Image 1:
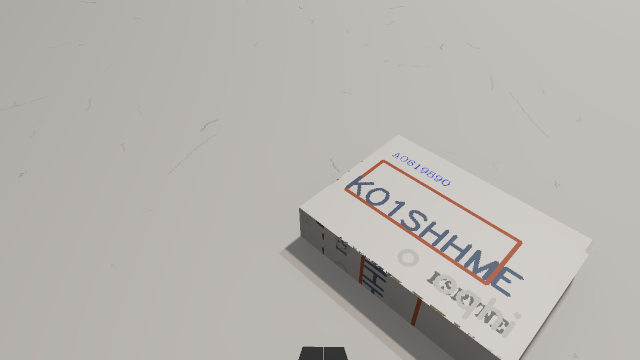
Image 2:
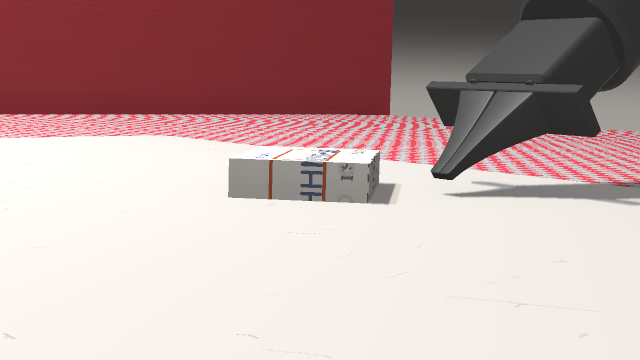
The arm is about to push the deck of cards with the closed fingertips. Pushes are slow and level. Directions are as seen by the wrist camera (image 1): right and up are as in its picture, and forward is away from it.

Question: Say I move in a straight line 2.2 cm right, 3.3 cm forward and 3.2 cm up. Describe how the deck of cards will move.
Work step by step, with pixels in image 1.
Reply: The push goes from (323, 352) to (383, 226).
In image 1, it goes mostly up.
The center of mass is at (437, 238).
The push's line passes left of the center of mass.
Pushing up, left of the center of mass, turns it clockwise.
Answer: It slides, and turns clockwise by about 20° (seen from above).

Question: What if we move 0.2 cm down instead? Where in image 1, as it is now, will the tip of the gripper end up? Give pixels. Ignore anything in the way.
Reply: (323, 359)

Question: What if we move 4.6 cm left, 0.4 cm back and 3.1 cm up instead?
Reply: (156, 244)

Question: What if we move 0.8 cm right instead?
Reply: (349, 352)
